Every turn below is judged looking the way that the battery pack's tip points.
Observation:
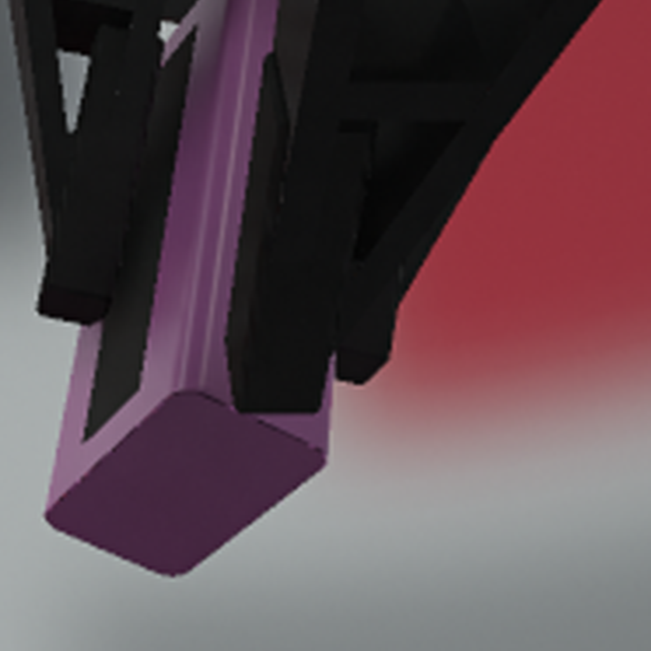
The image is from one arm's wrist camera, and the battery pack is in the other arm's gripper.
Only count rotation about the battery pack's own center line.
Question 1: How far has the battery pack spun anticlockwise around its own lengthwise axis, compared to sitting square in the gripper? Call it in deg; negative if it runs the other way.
19
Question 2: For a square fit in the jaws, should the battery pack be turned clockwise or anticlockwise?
clockwise
